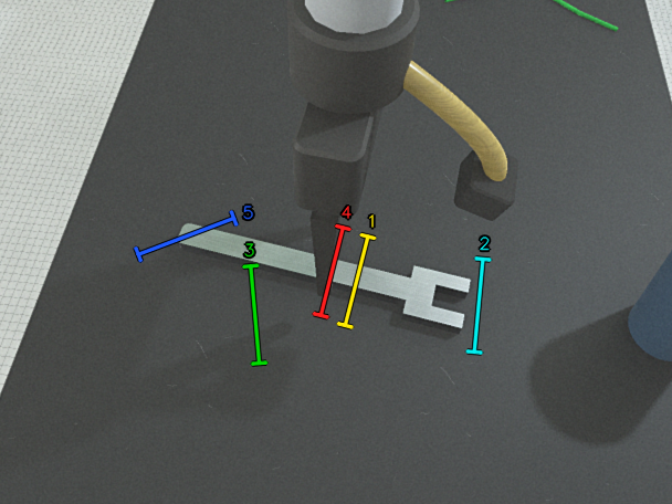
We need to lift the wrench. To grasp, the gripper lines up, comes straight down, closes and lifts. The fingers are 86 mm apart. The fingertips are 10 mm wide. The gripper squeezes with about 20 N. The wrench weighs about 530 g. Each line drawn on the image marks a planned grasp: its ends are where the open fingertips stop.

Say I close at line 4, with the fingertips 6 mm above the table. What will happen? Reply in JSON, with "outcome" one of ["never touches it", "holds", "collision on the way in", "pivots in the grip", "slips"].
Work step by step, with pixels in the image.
Open fingertips: [320, 315] and [342, 227]
Way in: clear.
The fingers overlap it by 6 mm from their tips.
Width at the pads: 20 mm
Once gripped, the pads press on it head-on.
Weight: about 530 g
Center of mass: [332, 273], 1 mm horizontally from the middle of where it's gripped
The pads can hold that.
Answer: {"outcome": "holds"}
